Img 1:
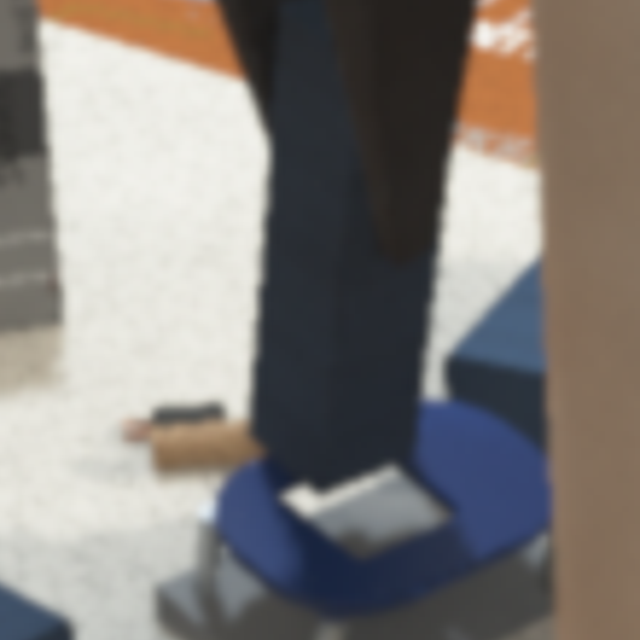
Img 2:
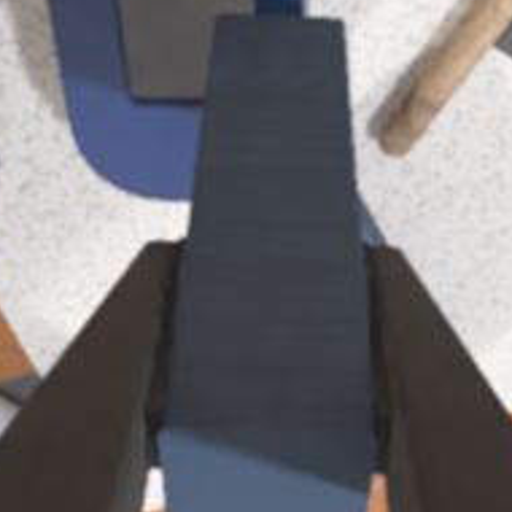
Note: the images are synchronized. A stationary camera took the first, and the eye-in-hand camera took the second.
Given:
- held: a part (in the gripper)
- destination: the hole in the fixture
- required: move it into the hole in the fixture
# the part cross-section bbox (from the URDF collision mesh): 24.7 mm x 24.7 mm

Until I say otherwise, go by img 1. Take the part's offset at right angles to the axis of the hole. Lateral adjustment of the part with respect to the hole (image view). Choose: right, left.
Right
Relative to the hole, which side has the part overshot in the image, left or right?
Left
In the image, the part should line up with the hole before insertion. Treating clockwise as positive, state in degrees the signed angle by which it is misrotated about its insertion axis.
+2.3°
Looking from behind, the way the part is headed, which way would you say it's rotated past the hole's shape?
Clockwise.
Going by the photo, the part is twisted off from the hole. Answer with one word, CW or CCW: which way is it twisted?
CW
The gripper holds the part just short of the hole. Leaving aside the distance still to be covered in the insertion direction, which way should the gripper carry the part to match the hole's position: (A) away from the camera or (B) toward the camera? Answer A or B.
B
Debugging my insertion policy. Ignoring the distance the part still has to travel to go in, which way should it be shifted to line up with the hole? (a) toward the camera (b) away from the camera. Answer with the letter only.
a
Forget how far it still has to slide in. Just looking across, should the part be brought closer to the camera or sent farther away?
closer
